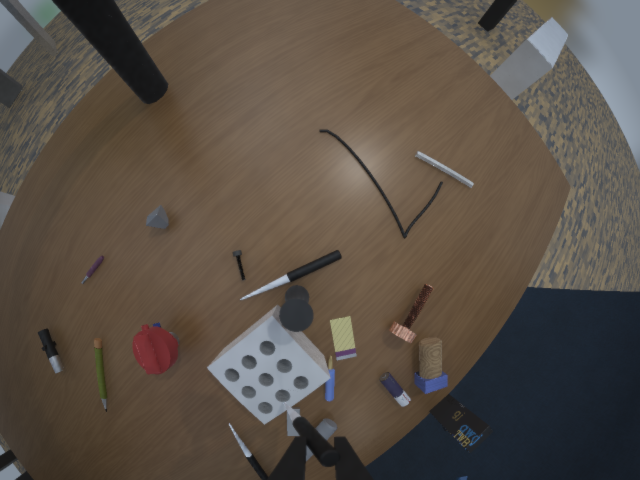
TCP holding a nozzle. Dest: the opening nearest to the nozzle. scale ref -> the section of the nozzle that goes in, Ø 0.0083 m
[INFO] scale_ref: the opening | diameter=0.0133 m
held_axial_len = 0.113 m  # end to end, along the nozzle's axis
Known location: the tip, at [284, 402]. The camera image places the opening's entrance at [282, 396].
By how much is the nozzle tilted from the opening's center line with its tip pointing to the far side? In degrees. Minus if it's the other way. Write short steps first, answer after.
Tip at [284, 402]
50 mm back along its center line: [298, 420]
If it were straight, that would be at [281, 436]
The difference has a component of 15.0 px to the near side
At about 1.07 px/mm, that's 15.0 / 1.07 = 14.0 mm
Its tail end leans asin(14.0 / 50) = 16° that way, so its tip points to the far side
Answer: +16
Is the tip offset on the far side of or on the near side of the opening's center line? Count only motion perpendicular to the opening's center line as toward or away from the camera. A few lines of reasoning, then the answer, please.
Tip at [284, 402], opening at [282, 396]
Gap along the axis ≈ 3.9 mm
Pushed straight in, it lands at [284, 400]
Its miss has a component of 4.1 px to the far side
Scale that way ≈ 0.93 px/mm
Offset = 4.1 / 0.93 = 4.4 mm
Answer: far side
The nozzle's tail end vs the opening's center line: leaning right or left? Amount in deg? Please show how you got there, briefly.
Tip at [284, 402]
50 mm back along its center line: [298, 420]
If it were straight, that would be at [281, 436]
The difference has a component of 15.1 px right
At about 1.47 px/mm, that's 15.1 / 1.47 = 10.3 mm
Its tail end leans asin(10.3 / 50) = 12° that way, so its tip points left
Answer: 12° right
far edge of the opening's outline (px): [282, 402]
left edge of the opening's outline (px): [275, 395]
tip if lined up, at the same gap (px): [282, 398]
